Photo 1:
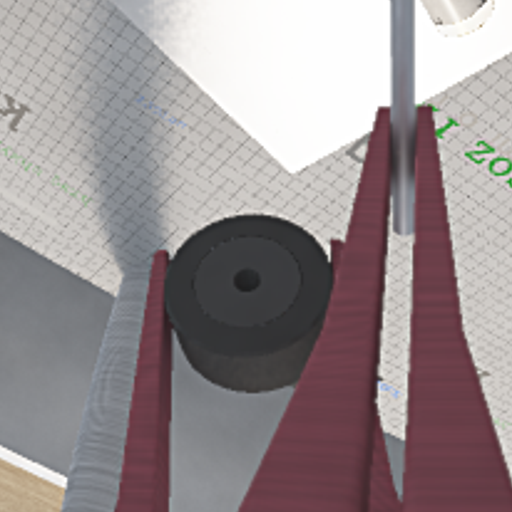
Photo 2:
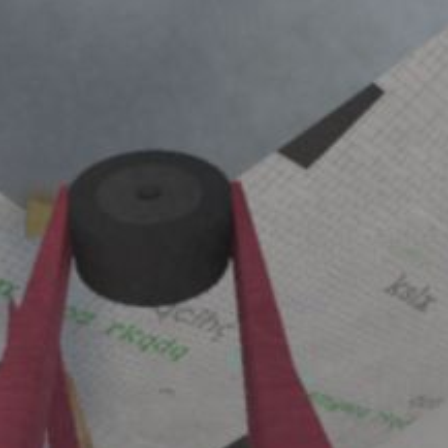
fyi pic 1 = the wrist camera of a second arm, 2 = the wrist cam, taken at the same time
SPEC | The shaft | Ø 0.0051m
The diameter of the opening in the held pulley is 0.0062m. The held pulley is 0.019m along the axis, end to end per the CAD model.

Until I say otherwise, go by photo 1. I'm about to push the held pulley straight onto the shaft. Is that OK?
Not yet. Swing the held pulley's tail end 18° towards the camera, pivoting on its leading end. Shift the held pulley 34.6 mm right and 2.6 mm towards the camera. Then push it straight on.

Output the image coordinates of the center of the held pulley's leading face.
(247, 280)

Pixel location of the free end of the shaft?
(404, 232)

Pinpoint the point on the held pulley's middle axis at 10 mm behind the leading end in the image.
(252, 302)

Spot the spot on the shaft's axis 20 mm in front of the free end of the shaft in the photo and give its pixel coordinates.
(404, 302)

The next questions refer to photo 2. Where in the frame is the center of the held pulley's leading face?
(152, 256)

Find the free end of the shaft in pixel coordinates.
(21, 294)

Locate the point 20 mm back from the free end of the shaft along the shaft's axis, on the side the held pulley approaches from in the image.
(6, 252)

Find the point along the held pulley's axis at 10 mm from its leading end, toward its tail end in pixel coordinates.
(150, 224)

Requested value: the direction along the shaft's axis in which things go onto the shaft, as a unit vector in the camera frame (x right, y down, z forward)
[0.10, 0.63, 0.77]

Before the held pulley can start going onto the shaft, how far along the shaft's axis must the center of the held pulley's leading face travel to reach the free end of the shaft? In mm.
12.7 mm

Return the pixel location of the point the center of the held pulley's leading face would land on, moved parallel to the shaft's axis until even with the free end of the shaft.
(154, 283)

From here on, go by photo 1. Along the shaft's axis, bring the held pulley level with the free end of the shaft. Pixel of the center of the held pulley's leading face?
(241, 235)
